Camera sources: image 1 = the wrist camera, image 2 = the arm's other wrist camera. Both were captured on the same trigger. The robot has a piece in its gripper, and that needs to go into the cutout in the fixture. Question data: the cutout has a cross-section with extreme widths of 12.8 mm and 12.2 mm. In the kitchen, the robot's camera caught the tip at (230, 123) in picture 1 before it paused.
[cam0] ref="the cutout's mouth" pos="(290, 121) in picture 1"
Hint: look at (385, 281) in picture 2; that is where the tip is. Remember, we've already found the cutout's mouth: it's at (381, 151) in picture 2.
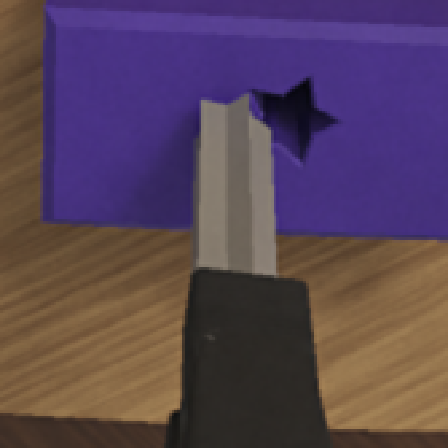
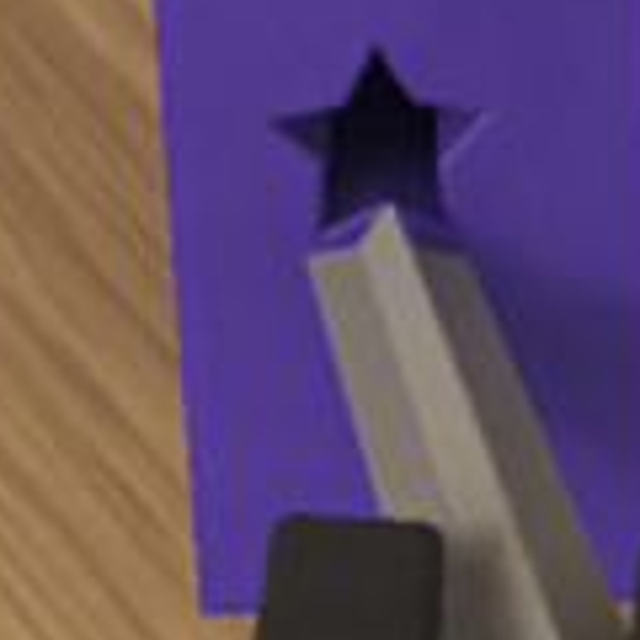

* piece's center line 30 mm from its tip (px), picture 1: (231, 262)
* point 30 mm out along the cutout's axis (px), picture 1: (301, 229)
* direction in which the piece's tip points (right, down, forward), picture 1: [-0.02, -0.44, 0.90]
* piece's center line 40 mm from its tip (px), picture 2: (484, 561)
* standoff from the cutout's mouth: 2 mm
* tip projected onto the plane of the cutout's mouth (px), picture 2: (385, 269)
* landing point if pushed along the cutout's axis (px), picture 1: (230, 117)
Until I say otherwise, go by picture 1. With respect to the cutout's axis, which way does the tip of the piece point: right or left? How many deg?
right, 1°
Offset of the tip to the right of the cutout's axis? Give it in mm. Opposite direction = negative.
-8
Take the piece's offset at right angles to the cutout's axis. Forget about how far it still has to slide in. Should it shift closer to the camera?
No
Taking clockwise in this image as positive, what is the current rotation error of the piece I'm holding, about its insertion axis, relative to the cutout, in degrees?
+5°
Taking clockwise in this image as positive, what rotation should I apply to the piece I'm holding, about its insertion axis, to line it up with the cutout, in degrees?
-5°
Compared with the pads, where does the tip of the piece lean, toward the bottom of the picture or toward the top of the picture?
up
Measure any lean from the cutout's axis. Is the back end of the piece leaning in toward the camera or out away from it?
away
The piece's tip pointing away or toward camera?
toward
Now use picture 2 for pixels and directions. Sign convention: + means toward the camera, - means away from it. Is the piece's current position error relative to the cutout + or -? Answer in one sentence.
The error is -.
